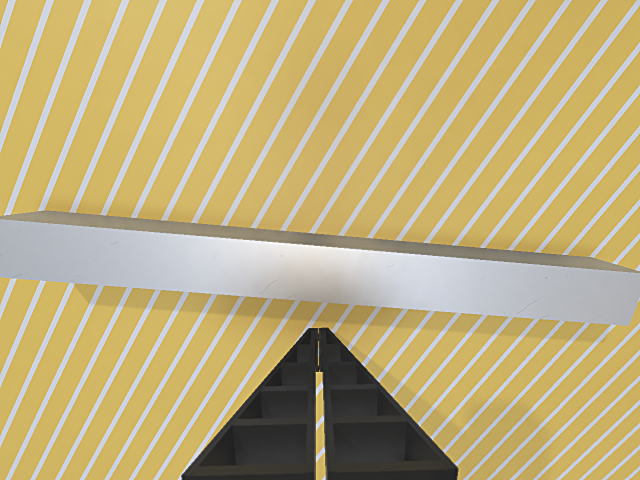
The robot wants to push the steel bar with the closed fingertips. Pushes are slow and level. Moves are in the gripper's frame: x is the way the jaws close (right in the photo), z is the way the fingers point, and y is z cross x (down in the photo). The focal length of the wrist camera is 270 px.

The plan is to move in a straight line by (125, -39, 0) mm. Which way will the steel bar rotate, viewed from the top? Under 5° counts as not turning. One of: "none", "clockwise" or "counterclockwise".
counterclockwise

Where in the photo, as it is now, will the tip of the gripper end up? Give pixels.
(567, 262)

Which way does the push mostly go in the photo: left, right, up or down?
right

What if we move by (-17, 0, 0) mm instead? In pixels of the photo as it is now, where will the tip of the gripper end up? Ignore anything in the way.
(286, 337)
